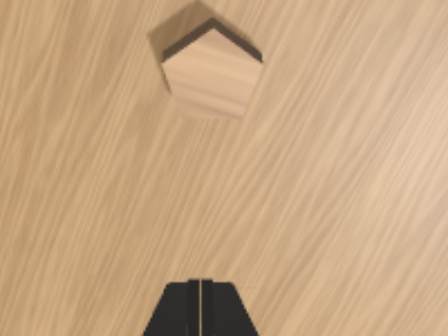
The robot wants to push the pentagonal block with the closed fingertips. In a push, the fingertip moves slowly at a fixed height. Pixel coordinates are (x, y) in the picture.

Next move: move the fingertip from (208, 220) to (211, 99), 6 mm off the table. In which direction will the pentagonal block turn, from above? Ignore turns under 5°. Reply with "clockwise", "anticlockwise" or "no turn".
no turn

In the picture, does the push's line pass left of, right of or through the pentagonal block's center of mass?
Through it
